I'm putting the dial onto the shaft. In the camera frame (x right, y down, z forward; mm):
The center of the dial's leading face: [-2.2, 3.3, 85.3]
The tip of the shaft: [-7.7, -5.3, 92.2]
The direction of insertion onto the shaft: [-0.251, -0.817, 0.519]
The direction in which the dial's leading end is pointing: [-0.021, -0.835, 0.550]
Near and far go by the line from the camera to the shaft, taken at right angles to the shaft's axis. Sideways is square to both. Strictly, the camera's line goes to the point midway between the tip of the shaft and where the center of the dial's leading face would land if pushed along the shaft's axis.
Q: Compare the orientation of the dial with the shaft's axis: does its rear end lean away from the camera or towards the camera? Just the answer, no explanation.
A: Towards
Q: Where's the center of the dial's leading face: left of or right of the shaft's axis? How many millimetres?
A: Right, 2.7 mm
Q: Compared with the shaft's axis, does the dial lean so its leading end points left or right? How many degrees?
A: Right, 13°
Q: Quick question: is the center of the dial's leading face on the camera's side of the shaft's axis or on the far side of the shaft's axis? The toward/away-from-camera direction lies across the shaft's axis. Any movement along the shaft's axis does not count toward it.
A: Camera's side
